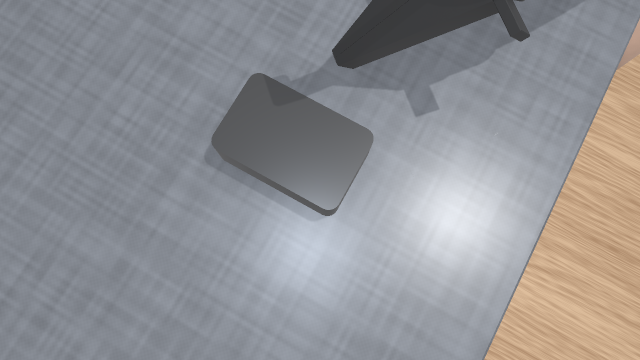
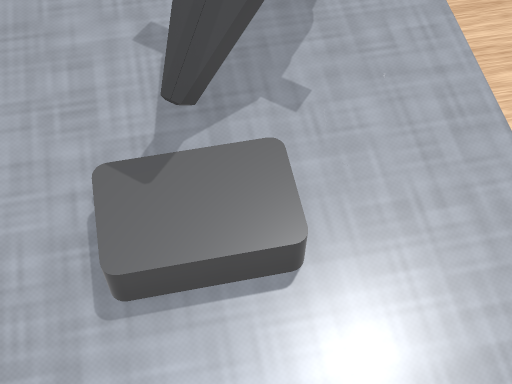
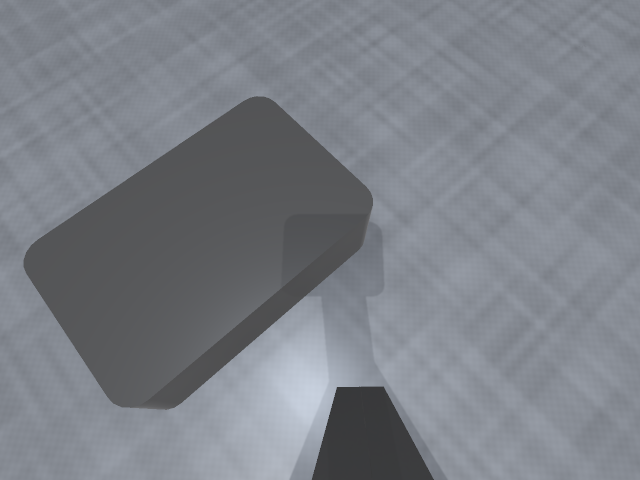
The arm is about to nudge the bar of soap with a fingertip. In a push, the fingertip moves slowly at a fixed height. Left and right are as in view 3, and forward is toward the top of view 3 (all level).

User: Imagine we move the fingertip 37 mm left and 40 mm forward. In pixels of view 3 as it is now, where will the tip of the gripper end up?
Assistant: [232, 267]

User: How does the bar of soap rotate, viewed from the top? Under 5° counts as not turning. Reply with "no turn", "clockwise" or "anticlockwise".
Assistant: no turn

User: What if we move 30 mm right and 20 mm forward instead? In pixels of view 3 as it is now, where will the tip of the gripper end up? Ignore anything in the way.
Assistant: [458, 334]
